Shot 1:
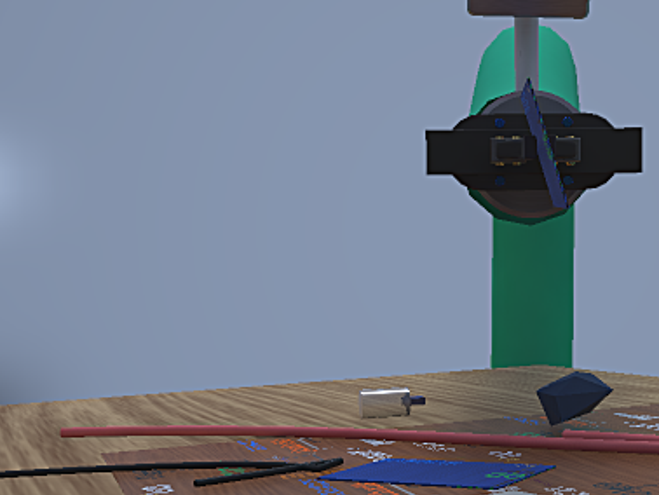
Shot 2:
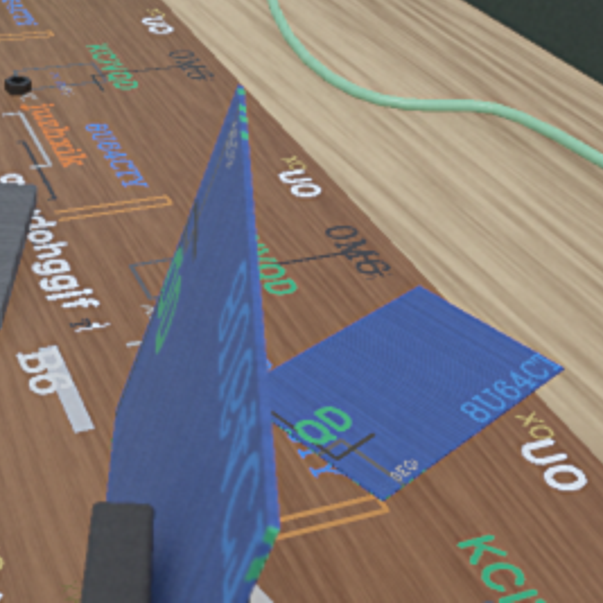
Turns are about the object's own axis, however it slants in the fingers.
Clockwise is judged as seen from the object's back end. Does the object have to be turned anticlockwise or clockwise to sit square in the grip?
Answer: Anticlockwise
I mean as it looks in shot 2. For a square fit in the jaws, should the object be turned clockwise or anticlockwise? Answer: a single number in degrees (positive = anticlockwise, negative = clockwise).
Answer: +16
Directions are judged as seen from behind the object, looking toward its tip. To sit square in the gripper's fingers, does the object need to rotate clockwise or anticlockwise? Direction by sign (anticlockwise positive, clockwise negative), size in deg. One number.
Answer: +16
